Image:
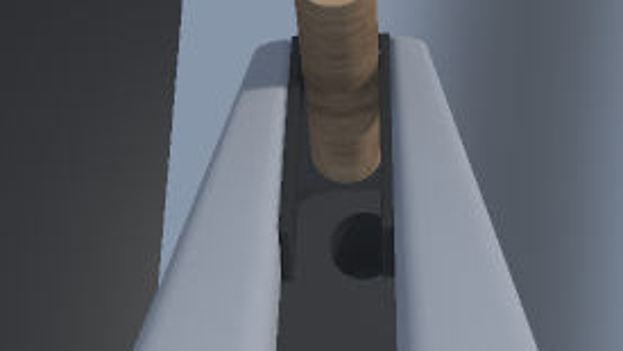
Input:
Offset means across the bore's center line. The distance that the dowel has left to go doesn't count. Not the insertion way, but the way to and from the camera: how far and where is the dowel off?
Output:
1.5 mm too close to the camera

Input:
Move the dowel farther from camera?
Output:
Yes

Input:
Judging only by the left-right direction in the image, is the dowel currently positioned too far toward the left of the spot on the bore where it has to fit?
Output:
Yes

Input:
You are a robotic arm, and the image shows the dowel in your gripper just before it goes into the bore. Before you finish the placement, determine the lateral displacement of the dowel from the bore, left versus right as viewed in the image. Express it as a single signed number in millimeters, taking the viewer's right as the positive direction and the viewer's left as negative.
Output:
-1.0 mm

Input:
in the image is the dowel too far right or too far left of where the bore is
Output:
too far left
